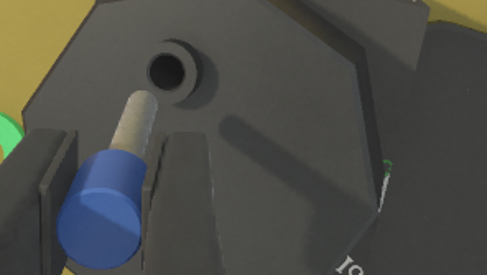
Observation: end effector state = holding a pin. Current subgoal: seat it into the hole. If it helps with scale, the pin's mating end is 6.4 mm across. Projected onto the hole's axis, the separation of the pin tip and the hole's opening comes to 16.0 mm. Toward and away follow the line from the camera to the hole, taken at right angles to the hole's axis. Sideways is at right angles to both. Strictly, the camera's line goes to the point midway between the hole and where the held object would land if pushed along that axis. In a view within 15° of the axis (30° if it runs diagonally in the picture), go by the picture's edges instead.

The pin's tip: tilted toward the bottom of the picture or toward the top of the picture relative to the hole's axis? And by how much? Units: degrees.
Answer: Up, 14 degrees

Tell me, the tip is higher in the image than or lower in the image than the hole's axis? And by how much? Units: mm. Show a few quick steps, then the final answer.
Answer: Tip at [142, 104], hole at [166, 73]
Gap along the axis ≈ 16.0 mm
Pushed straight in, it lands at [164, 92]
Its miss has a component of 17.1 px toward the bottom of the picture
Scale that way ≈ 4.37 px/mm
Offset = 17.1 / 4.37 = 3.9 mm
Final answer: Lower, 3.9 mm

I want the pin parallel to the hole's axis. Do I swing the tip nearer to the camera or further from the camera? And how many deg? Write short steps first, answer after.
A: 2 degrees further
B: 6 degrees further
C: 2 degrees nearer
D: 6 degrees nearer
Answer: Tip at [142, 104]
50 mm back along its center line: [105, 212]
If it were straight, that would be at [39, 160]
The difference has a component of 31.8 px nearer to the camera
At about 6.05 px/mm, that's 31.8 / 6.05 = 5.3 mm
Its tail end leans asin(5.3 / 50) = 6° that way, so its tip points further from the camera
Final answer: D

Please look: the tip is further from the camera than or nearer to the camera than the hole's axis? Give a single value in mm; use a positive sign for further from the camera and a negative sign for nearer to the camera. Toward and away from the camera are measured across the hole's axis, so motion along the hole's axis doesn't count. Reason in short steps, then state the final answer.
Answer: Tip at [142, 104], hole at [166, 73]
Gap along the axis ≈ 16.0 mm
Pushed straight in, it lands at [164, 92]
Its miss has a component of 10.1 px further from the camera
Scale that way ≈ 4.17 px/mm
Offset = 10.1 / 4.17 = 2.4 mm
Final answer: 2.4

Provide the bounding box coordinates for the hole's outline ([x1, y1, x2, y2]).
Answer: [148, 55, 183, 90]

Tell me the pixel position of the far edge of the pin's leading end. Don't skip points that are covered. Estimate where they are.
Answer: [129, 111]

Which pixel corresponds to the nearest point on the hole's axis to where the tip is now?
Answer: [144, 83]

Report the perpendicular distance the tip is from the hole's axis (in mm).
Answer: 4.6 mm
